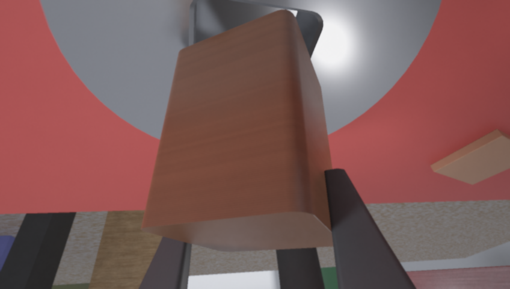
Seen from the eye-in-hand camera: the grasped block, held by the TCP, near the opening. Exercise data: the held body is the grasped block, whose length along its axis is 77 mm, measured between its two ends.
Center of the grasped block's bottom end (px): (254, 74)
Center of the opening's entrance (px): (250, 63)
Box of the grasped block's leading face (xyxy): [173, 4, 323, 117]
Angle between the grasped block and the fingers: 0°
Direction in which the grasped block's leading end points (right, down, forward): [0.01, -0.87, 0.49]
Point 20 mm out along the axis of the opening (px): (253, 89)
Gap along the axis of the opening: 8.8 mm
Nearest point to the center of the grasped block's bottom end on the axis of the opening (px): (251, 74)
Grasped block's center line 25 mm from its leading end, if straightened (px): (259, 111)
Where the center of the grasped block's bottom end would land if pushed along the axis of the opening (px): (253, 63)

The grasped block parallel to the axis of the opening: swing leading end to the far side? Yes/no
Yes

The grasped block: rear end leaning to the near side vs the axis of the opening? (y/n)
No

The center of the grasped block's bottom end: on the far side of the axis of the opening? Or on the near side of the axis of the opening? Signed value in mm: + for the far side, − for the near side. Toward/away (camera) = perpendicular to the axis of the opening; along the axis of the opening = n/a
0.4

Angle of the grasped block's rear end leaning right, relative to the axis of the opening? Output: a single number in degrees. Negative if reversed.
-6

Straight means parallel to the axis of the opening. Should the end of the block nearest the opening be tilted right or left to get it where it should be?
left

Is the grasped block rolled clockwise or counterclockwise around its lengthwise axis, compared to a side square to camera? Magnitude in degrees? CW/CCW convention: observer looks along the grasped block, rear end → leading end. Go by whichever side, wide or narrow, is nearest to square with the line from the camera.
Counterclockwise, 25°
